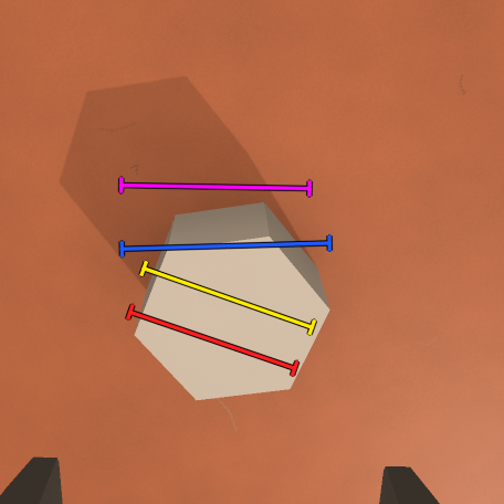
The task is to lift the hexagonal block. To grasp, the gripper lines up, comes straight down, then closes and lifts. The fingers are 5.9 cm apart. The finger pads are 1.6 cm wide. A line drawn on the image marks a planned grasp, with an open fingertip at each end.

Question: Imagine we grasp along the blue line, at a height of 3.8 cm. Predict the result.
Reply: The fingers miss it, and close on air.
